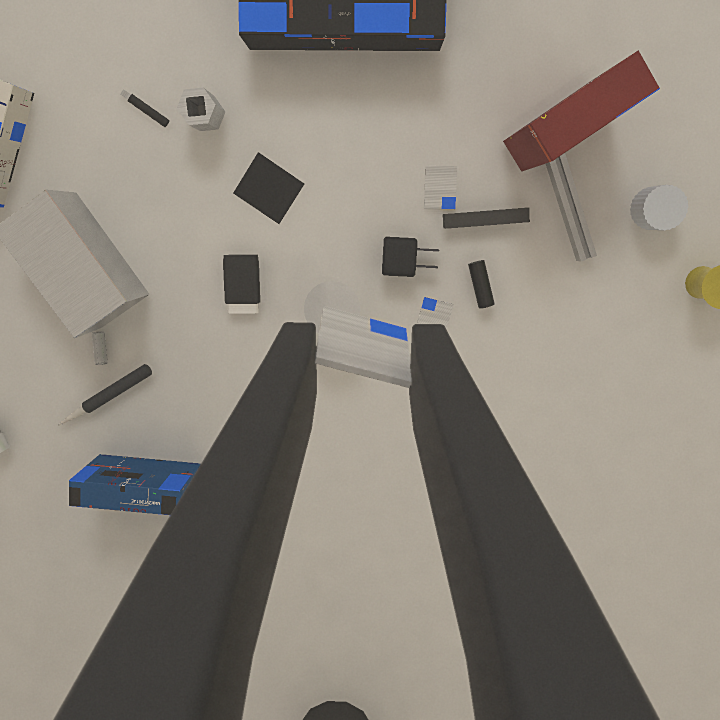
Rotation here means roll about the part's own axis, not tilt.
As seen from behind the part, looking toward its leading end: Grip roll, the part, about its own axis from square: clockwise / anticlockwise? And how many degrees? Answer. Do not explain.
16 degrees clockwise

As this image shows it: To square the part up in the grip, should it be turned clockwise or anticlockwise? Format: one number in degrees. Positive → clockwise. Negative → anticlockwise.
-16

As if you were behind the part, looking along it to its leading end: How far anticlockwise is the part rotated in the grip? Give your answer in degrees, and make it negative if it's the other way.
-16
